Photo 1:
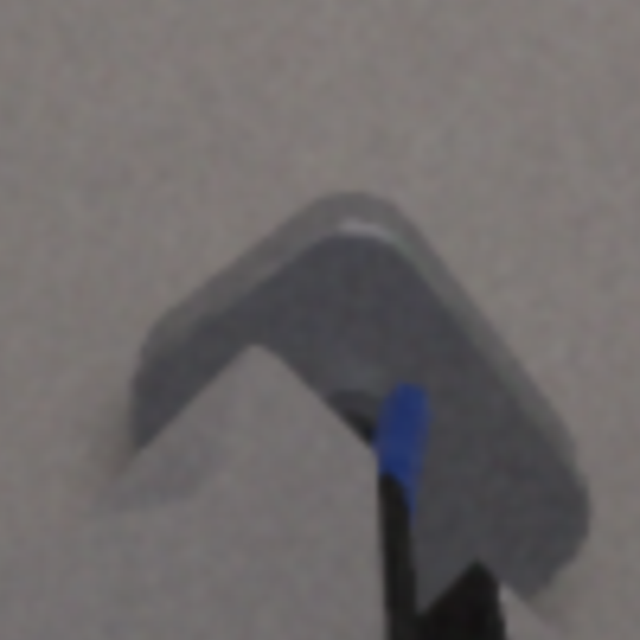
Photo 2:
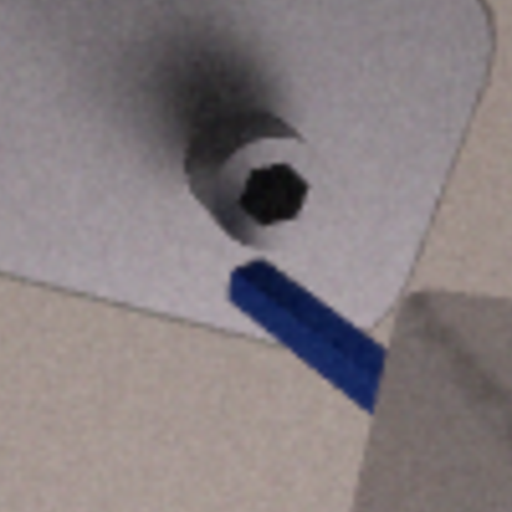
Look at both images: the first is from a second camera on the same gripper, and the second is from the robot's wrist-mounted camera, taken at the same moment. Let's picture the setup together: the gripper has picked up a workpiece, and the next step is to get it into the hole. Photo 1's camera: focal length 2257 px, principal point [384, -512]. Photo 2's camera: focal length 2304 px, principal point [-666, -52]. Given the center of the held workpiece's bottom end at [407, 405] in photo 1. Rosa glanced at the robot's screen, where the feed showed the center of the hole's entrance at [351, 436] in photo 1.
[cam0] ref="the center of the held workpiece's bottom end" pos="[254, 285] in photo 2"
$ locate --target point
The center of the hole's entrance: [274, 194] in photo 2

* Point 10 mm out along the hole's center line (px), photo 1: [353, 502]
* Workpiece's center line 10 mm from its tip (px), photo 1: [395, 461]
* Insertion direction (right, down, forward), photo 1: [-0.03, 0.01, 1.00]
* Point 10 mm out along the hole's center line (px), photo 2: [341, 262]
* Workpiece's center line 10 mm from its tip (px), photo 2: [345, 355]
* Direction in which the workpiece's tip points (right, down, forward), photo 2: [-0.05, -0.20, 0.98]
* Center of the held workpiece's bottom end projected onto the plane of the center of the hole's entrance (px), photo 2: [243, 273]
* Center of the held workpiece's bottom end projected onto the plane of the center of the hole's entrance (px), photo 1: [406, 395]
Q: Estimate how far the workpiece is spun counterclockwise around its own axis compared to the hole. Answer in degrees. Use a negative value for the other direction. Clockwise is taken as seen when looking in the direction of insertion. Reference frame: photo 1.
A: +8
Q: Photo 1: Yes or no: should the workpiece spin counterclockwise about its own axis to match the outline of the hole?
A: No
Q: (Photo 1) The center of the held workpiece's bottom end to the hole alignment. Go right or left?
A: Left
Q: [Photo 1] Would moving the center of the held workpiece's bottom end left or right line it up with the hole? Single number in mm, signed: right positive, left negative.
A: -4
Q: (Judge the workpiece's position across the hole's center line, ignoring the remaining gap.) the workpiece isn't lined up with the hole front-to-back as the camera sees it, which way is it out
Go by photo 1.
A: forward, toward the camera
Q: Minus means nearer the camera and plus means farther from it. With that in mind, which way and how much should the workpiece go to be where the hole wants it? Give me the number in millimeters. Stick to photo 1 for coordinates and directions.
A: +2 mm
